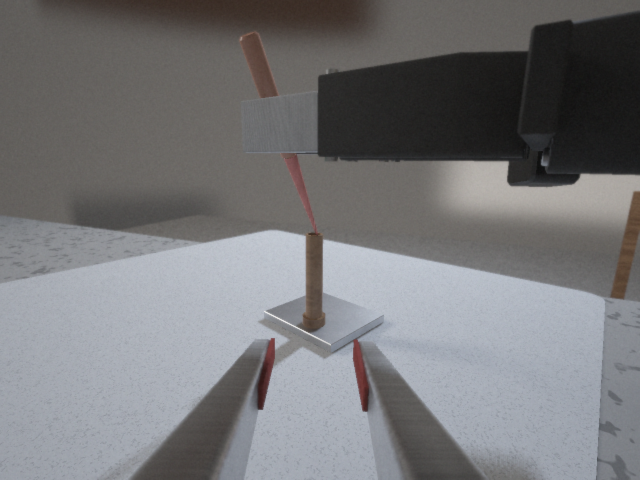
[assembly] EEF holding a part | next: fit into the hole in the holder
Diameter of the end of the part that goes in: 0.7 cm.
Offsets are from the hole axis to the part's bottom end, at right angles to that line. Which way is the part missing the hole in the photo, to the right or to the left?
It's missing it to the right.
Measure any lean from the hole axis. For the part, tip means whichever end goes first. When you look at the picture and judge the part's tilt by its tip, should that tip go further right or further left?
The tip should go further left.
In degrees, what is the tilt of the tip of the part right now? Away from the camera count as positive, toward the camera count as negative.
+26°
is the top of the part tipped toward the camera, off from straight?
yes
